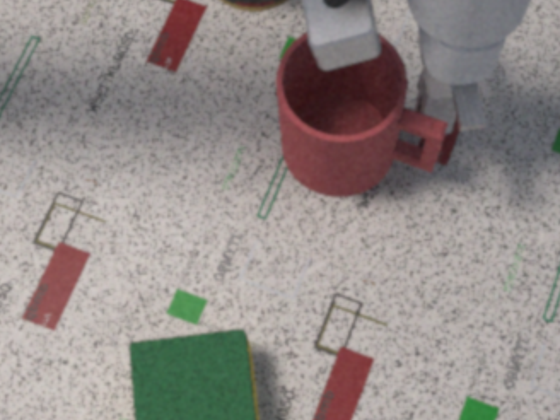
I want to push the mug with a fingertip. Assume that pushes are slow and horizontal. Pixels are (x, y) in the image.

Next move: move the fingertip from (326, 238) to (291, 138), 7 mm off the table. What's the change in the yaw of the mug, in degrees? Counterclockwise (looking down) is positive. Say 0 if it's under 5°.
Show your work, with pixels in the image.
In the image, it goes mostly up.
The center of mass is at (348, 123). Projected to the push's height, it's at (347, 142).
The push's line passes left of the center of mass.
Pushing up, left of the center of mass, turns it clockwise.
Answer: -53
